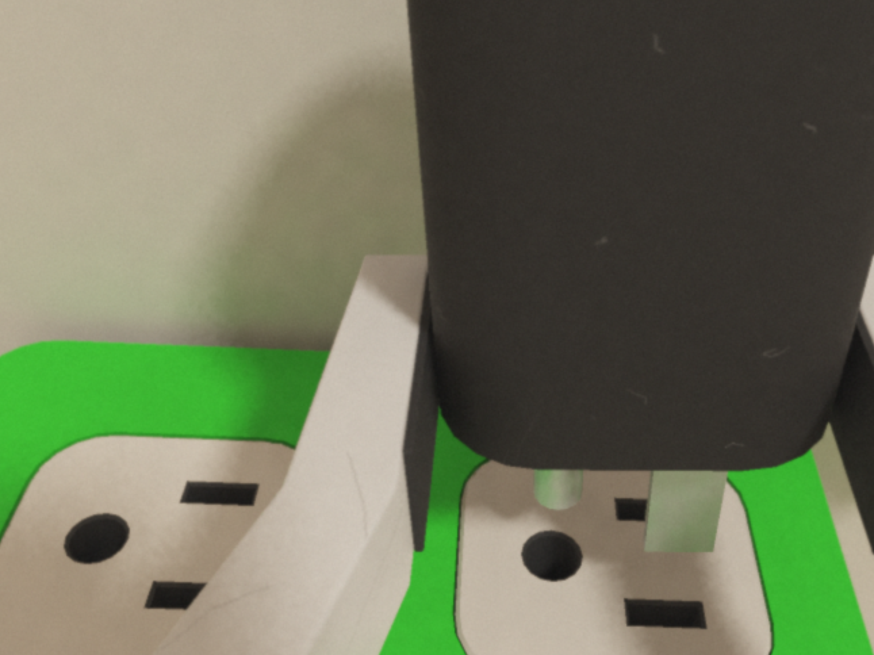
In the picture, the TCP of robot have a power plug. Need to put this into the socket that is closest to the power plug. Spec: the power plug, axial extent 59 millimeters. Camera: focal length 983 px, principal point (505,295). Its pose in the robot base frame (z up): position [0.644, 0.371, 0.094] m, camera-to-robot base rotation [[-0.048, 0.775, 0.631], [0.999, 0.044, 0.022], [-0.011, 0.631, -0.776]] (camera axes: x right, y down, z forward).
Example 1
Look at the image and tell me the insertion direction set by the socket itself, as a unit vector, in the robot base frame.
[1.00, 0.00, 0.00]
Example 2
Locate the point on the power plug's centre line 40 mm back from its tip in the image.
(647,132)
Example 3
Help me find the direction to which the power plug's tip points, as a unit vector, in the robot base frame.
[1.00, 0.06, 0.01]
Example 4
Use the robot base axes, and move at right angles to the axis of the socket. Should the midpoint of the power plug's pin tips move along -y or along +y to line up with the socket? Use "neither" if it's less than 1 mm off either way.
neither
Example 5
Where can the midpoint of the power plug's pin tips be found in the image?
(617,494)
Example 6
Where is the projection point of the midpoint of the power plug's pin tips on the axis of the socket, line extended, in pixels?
(619,501)
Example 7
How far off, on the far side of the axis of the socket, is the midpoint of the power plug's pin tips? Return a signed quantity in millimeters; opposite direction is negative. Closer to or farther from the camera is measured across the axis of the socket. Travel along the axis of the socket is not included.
0.8
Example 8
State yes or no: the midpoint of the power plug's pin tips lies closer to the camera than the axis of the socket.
no
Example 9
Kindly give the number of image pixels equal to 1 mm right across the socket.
9.8
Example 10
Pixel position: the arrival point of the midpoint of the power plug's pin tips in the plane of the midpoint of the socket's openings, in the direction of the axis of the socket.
(607,550)
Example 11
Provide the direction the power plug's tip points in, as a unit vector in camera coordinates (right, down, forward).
[0.02, 0.79, 0.62]
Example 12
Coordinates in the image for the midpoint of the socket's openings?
(608,557)
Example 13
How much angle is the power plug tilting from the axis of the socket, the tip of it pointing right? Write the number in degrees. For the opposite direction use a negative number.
4
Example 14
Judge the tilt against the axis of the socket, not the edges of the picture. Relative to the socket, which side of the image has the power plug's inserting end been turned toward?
Right
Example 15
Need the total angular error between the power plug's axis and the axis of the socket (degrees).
4 degrees
